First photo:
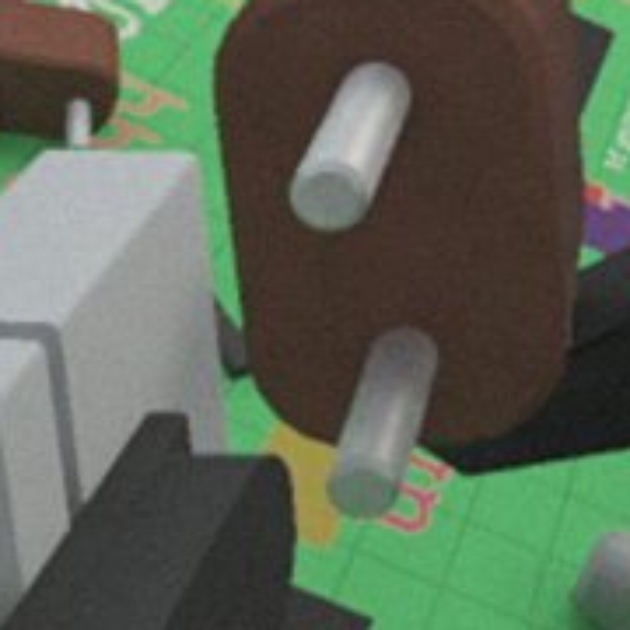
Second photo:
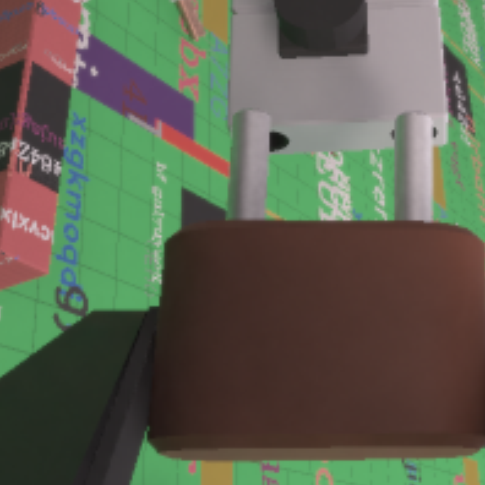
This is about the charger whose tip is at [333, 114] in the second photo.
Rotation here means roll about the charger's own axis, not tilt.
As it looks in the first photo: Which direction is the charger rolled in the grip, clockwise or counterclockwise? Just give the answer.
Clockwise

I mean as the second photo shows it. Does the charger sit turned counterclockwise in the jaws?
Yes

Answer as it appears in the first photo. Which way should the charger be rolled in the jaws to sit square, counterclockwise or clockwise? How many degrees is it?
3° counterclockwise

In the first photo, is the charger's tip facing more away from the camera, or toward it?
Toward
